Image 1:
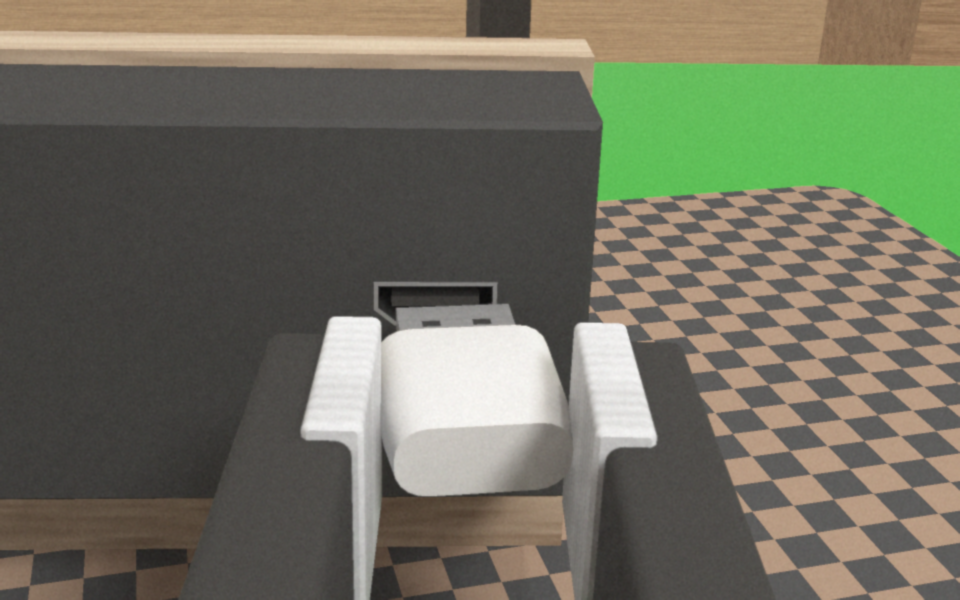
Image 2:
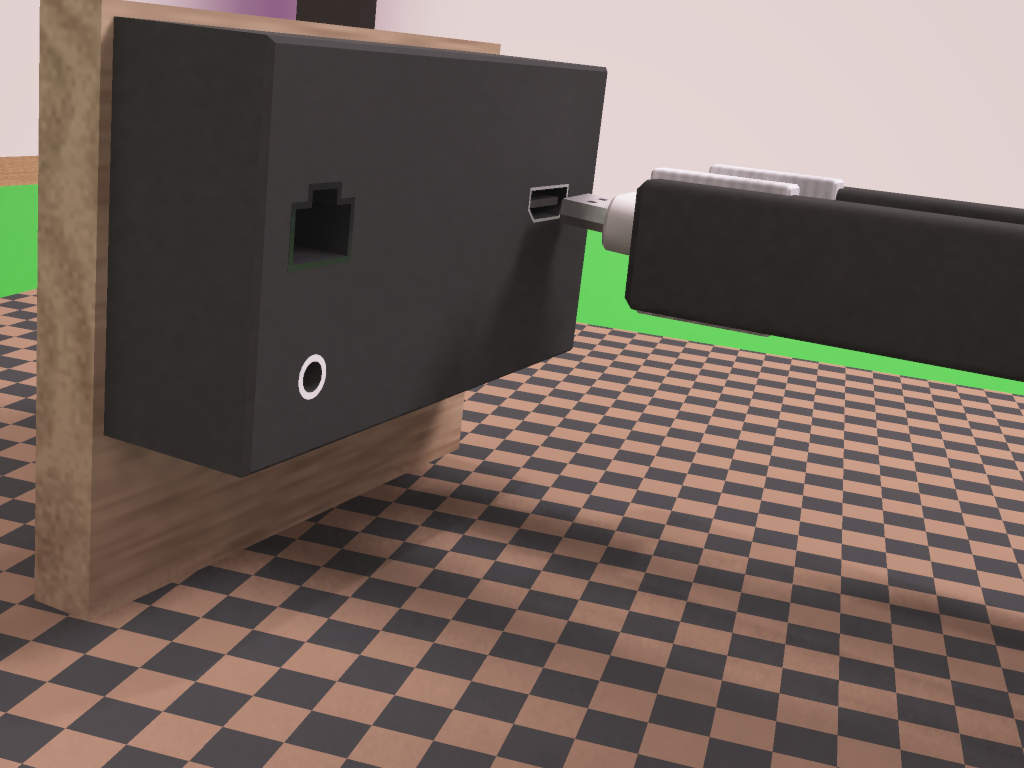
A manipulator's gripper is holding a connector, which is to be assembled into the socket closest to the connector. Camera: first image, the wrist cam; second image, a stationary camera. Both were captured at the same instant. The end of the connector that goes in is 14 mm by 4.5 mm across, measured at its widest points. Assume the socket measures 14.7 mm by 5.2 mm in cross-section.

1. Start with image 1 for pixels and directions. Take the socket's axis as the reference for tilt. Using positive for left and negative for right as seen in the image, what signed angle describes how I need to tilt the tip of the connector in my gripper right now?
-5.3°

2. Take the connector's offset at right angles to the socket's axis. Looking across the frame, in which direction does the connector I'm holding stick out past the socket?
To the right.

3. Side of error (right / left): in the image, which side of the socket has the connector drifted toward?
Right

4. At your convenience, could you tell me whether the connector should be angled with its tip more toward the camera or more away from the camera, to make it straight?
Away

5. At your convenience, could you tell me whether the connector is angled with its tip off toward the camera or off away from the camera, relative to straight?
Toward
